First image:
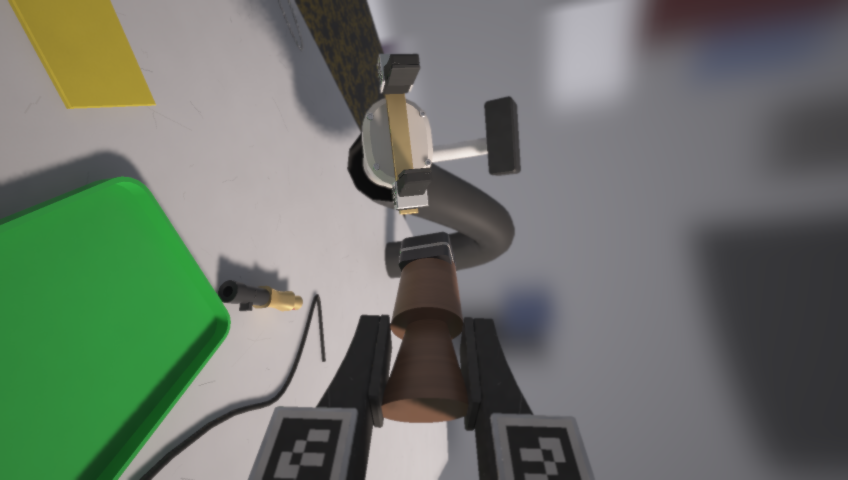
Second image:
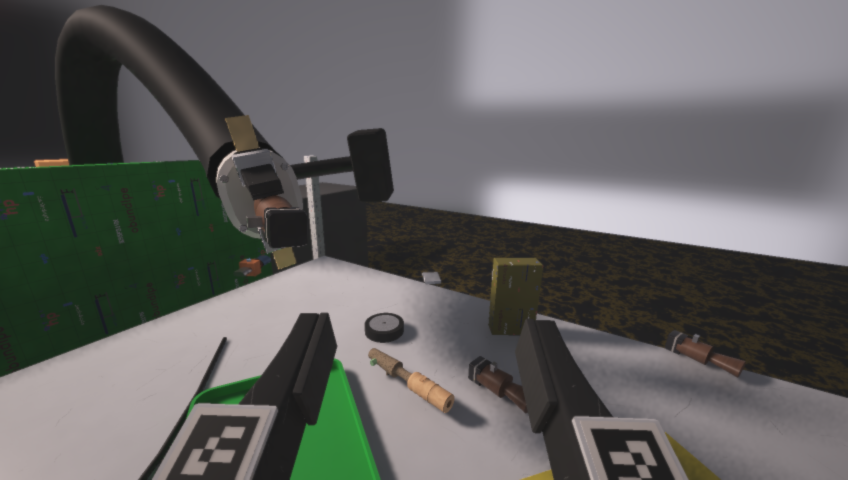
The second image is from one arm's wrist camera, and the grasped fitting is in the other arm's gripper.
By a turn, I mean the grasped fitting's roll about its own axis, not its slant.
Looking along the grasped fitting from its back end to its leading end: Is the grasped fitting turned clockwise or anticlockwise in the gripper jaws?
Anticlockwise
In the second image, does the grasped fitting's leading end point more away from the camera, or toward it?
Toward
